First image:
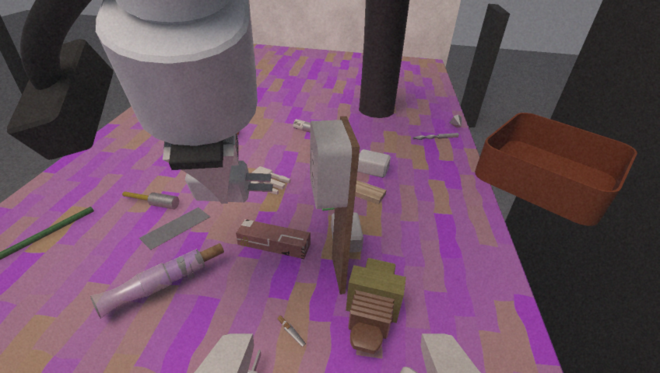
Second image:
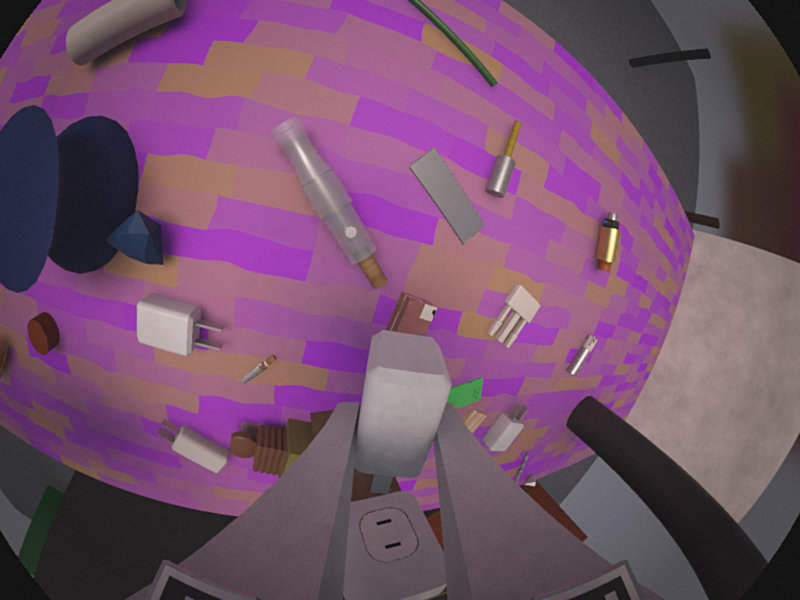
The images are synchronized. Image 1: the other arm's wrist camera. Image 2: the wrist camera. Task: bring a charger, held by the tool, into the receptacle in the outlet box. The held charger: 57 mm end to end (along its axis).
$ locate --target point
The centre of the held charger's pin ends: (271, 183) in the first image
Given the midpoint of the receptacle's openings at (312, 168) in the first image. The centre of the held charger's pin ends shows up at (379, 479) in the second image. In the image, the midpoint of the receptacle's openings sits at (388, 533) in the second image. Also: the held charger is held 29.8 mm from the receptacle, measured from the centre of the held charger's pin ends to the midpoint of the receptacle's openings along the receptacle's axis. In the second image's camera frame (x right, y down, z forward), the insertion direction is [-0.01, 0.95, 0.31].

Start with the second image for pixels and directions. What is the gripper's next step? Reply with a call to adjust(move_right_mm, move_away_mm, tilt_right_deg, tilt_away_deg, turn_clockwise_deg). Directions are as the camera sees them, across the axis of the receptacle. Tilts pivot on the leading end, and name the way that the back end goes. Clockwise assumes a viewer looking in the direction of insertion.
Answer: adjust(2.5, -10.7, -9, -2, -18)

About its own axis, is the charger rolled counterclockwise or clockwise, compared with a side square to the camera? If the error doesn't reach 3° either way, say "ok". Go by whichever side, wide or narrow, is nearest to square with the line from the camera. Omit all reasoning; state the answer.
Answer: Counterclockwise

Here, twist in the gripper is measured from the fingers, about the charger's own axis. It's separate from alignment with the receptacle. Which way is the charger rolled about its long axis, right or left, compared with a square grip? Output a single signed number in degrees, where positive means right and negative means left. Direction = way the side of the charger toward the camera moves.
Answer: 0
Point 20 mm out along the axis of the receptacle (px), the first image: (284, 170)
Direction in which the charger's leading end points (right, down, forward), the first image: [1.00, 0.04, 0.04]
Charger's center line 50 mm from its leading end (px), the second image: (404, 372)
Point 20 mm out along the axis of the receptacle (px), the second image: (387, 514)
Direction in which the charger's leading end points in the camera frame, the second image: [-0.17, 0.95, 0.27]
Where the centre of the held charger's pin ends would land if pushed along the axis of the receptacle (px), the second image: (381, 513)
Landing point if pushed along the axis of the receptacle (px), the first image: (312, 180)
